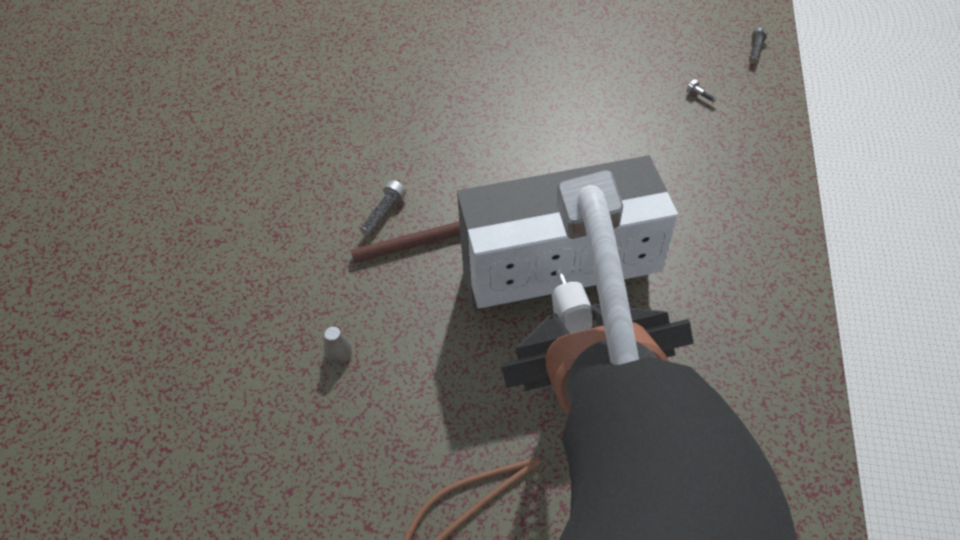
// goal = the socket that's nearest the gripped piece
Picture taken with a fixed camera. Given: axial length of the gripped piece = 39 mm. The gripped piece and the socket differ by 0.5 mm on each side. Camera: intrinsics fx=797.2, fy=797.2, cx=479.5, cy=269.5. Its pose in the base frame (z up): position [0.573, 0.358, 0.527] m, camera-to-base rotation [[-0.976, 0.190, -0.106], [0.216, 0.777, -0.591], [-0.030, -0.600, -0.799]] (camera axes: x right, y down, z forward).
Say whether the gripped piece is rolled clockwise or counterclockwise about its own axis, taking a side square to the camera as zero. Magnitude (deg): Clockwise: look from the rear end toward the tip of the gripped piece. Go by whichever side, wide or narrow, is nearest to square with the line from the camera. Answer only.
Clockwise, 9°
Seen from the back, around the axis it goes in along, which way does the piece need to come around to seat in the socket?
Clockwise
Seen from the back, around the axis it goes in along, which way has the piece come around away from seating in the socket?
Counterclockwise
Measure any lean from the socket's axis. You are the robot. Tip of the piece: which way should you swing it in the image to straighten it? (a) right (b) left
a
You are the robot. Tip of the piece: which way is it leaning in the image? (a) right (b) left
b
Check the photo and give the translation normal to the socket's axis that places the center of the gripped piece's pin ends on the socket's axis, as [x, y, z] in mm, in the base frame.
[-0.1, 0.0, 0.1]
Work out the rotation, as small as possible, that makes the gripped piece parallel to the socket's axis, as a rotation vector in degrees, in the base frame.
[0, 0, -2]
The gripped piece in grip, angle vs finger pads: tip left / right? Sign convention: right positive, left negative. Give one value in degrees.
-4
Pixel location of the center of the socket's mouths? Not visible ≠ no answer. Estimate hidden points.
[555, 265]
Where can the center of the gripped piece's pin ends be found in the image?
[559, 278]
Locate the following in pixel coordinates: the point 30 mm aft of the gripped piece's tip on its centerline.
[573, 312]
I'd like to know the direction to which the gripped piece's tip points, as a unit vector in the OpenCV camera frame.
[-0.26, -0.77, 0.59]
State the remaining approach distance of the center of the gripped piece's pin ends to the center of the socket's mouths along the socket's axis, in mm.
12 mm
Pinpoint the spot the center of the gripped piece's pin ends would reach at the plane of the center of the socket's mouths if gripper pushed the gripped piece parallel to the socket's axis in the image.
[555, 265]
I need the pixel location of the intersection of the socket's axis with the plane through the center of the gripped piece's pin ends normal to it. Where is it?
[559, 278]
